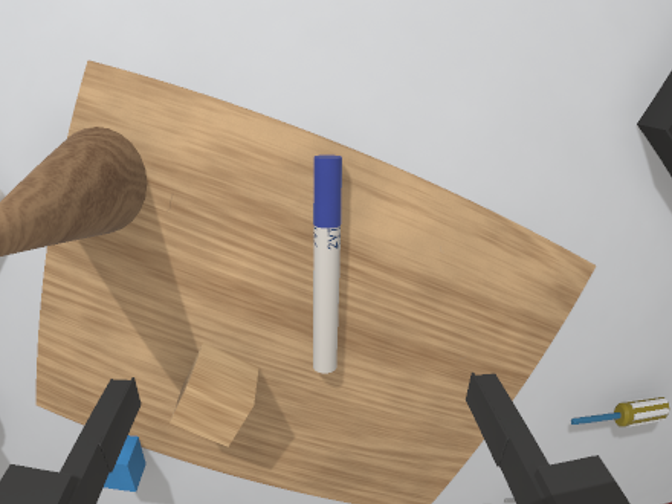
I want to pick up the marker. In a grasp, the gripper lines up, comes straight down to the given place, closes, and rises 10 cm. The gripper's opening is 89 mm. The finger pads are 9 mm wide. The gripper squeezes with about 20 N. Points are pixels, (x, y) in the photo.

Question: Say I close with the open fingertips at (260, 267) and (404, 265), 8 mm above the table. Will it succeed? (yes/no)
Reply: yes
